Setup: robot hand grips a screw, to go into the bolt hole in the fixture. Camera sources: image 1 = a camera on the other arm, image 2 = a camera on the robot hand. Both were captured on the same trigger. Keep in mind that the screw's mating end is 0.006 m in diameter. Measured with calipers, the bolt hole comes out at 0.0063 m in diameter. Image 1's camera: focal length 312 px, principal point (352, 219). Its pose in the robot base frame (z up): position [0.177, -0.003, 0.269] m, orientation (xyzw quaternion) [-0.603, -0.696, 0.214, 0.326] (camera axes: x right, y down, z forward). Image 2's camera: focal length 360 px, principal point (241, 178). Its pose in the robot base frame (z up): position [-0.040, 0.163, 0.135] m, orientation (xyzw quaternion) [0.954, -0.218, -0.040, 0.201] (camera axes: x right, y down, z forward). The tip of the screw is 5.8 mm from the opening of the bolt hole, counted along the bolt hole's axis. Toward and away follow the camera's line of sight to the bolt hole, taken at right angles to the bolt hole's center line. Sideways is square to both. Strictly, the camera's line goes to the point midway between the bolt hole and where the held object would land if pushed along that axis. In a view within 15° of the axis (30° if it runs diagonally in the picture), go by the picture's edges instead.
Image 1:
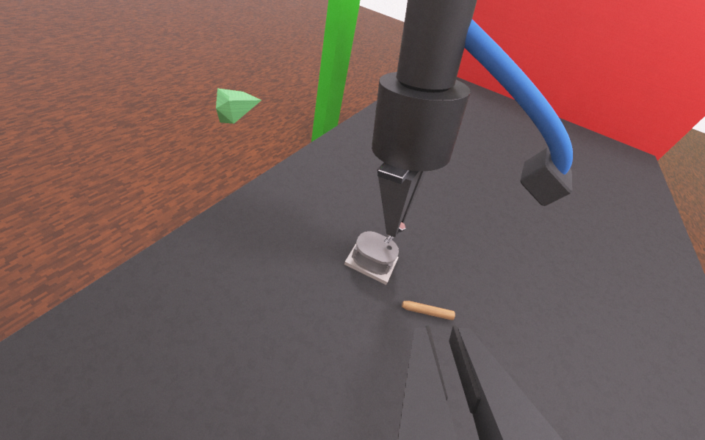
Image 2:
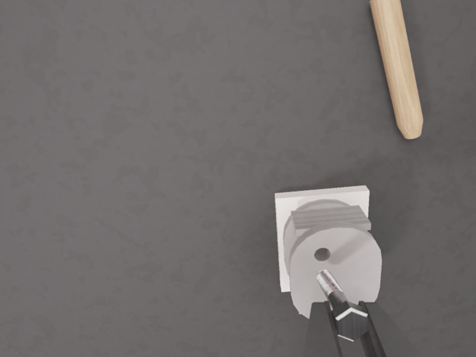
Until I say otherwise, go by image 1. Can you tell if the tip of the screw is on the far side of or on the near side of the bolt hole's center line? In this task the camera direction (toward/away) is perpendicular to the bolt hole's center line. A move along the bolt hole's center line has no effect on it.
far side
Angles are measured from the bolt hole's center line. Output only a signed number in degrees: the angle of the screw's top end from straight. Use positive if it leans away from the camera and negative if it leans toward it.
-2.7
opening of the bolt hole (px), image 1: (389, 247)
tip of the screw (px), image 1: (386, 241)
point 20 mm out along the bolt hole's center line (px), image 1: (394, 235)
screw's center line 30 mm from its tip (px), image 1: (400, 226)
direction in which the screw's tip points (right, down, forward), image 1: [-0.39, 0.55, 0.74]
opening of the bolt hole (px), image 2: (322, 254)
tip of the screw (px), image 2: (324, 276)
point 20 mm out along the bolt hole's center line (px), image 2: (335, 290)
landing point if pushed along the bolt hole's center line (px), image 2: (320, 266)
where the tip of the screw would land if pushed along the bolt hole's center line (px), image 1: (384, 245)
